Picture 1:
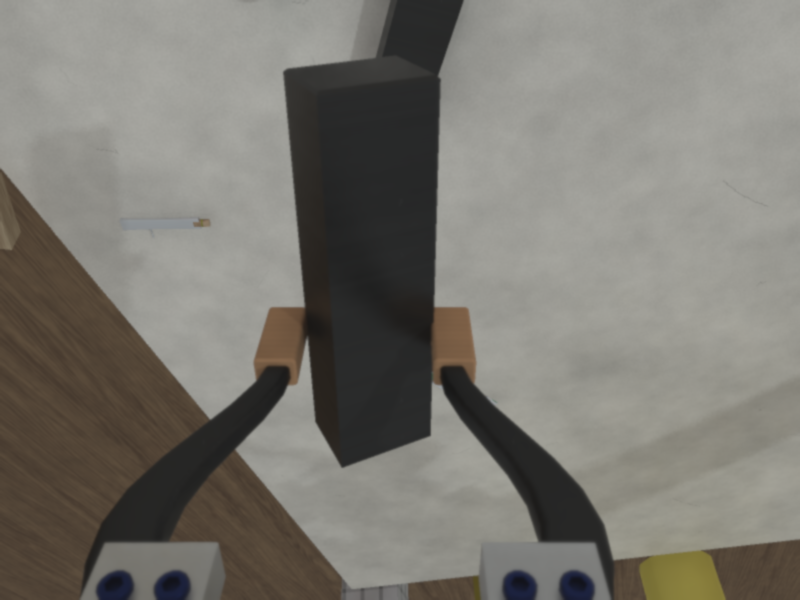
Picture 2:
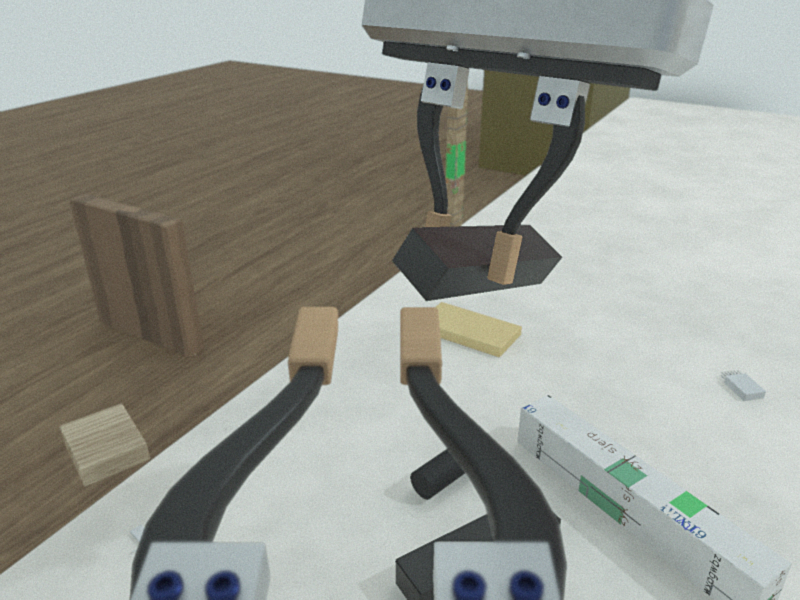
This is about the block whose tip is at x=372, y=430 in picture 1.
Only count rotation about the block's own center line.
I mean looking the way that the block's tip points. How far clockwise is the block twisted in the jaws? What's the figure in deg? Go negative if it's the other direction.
-27
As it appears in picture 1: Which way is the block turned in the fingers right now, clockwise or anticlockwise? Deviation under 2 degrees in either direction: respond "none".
anticlockwise
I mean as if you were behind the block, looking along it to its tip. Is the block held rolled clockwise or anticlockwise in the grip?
anticlockwise
